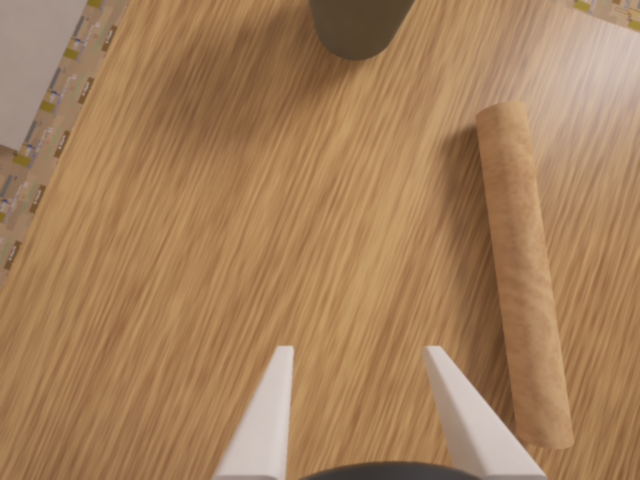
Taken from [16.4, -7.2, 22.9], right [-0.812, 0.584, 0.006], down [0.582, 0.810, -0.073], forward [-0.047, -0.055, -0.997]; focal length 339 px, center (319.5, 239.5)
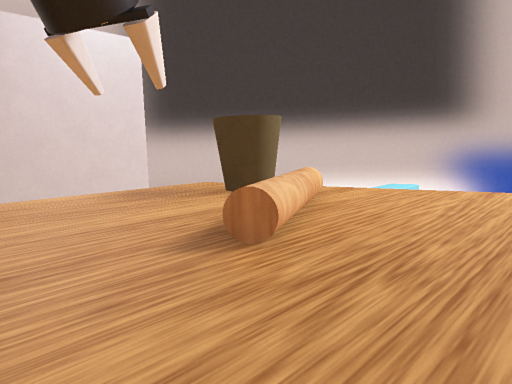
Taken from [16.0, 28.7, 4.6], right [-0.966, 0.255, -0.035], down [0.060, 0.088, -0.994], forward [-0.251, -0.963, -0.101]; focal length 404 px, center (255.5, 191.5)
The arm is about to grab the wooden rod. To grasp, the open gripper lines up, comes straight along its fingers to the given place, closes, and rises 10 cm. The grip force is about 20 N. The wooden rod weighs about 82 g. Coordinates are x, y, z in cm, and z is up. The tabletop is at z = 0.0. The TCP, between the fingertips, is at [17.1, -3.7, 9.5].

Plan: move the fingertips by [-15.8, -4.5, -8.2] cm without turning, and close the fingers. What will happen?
It's held firmly, and lifts cleanly.

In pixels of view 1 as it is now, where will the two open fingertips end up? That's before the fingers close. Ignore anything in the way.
[458, 117] and [534, 118]

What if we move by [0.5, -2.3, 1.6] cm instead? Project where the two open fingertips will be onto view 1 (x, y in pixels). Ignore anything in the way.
[239, 314] and [385, 314]

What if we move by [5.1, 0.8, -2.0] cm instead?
[210, 423] and [325, 422]

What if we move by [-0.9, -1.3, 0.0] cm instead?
[291, 308] and [419, 308]

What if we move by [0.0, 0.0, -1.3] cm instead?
[295, 342] and [413, 342]
